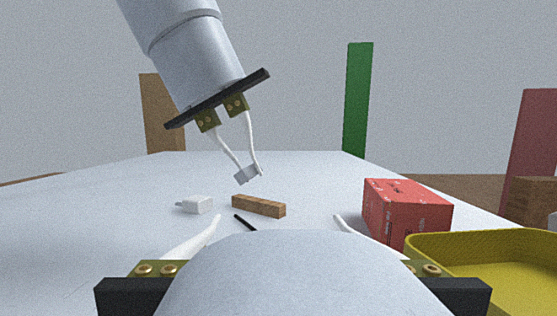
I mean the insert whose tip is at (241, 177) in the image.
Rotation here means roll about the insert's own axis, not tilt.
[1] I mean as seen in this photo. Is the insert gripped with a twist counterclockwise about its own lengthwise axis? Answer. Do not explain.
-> yes
